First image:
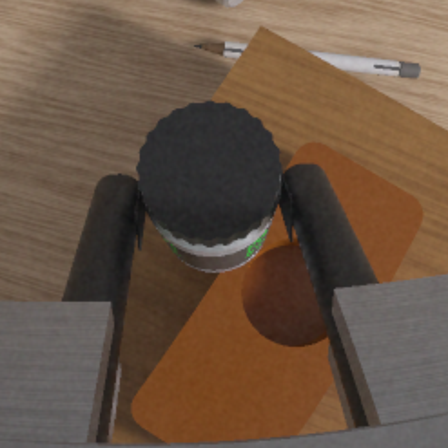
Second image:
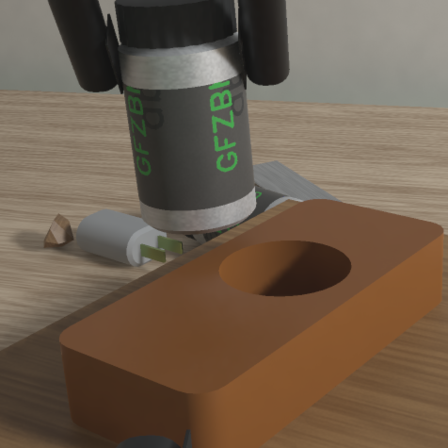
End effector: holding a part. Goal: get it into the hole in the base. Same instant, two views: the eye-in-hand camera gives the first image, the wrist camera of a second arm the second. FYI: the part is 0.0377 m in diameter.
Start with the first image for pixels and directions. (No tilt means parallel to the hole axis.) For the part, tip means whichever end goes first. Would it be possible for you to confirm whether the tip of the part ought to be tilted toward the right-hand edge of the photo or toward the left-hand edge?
It ought to be tilted toward the left-hand edge.
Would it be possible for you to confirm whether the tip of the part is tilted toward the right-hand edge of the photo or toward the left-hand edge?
It is tilted toward the right-hand edge.
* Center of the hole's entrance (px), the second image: (285, 266)
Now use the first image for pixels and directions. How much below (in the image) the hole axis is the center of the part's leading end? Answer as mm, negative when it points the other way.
-26.2
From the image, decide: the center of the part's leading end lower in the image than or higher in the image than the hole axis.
Higher
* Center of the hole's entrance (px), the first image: (297, 292)
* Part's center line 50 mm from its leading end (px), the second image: (182, 63)
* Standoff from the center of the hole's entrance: 7.2 mm
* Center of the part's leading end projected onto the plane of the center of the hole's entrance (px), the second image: (201, 234)
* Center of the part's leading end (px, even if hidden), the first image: (215, 220)
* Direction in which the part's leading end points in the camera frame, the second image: [0.08, 0.91, 0.41]
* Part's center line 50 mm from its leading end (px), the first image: (211, 188)
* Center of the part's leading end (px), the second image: (199, 214)
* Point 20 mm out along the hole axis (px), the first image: (306, 287)
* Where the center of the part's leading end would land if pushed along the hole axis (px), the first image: (215, 224)
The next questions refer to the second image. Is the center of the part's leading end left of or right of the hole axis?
Left
